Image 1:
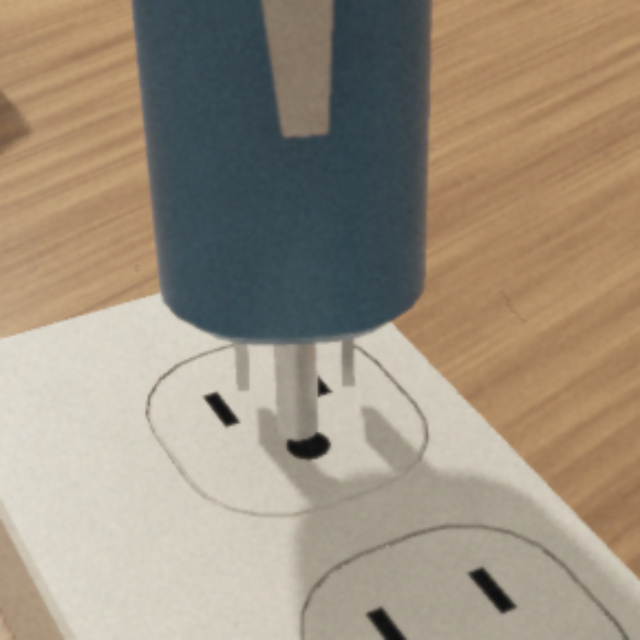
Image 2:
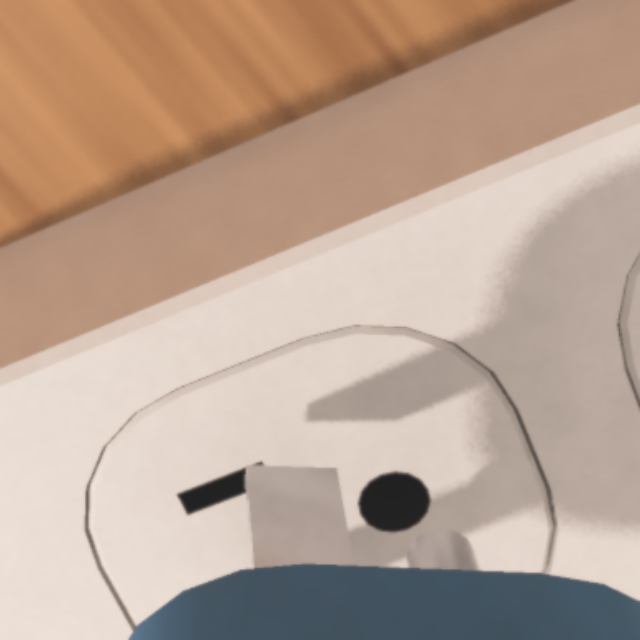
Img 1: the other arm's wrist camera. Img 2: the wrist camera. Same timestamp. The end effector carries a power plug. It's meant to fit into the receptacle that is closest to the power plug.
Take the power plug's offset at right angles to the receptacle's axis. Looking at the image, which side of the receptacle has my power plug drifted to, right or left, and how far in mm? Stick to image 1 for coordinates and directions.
Right, 1.3 mm
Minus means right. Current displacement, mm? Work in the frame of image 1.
-1.3 mm
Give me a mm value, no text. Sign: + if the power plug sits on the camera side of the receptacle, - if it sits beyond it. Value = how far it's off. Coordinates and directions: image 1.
1.9
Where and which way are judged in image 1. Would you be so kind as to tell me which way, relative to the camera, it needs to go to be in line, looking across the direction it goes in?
Away from the camera
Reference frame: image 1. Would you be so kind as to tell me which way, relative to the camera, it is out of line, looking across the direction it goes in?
Toward the camera
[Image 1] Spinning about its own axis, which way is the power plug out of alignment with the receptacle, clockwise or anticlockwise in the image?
It's out clockwise.
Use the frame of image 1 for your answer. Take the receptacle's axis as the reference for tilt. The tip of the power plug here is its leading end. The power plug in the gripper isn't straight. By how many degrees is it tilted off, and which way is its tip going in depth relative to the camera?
2°, tip toward the camera
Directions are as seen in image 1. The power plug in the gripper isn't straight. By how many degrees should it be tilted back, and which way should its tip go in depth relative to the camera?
2°, tip away from the camera
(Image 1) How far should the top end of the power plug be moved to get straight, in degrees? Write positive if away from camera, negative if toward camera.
-2°
